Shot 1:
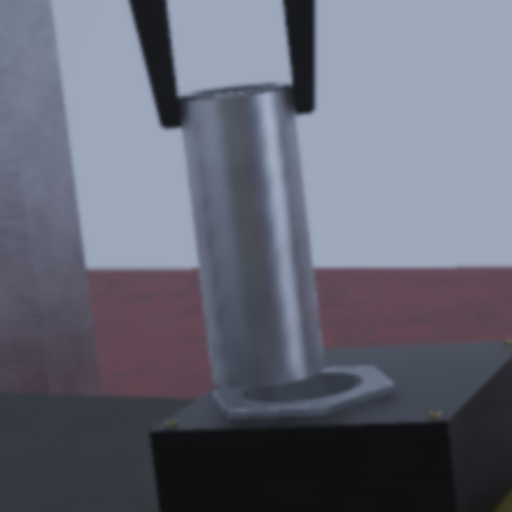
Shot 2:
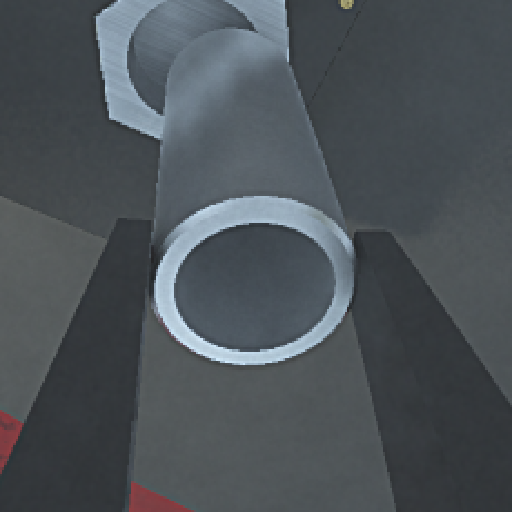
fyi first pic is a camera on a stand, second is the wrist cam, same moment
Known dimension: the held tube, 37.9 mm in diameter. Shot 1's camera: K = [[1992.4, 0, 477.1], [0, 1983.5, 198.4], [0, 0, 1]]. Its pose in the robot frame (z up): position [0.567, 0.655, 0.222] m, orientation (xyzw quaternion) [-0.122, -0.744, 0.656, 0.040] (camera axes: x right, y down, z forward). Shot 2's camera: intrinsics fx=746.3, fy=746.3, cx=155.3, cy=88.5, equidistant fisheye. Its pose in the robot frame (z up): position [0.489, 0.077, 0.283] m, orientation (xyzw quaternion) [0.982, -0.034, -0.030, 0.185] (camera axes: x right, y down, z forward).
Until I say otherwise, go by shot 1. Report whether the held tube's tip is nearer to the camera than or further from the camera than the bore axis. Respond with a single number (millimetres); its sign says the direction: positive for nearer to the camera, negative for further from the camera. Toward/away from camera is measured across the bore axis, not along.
-6.7
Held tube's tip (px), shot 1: (268, 373)
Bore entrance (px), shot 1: (303, 387)
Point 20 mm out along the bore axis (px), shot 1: (296, 328)
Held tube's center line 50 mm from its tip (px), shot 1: (251, 228)
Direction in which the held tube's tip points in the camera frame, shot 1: [0.10, 0.99, 0.14]
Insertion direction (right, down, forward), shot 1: [0.10, 0.99, 0.14]
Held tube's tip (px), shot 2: (230, 90)
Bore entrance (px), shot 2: (194, 61)
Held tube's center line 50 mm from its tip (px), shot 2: (240, 169)
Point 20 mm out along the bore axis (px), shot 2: (195, 85)
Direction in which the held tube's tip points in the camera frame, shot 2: [0.05, -0.37, 0.93]
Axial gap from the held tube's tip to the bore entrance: 4.6 mm
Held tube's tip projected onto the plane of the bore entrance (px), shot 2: (229, 84)
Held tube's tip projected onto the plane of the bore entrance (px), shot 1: (270, 386)
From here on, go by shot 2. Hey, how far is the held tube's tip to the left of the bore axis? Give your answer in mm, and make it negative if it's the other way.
-9.8
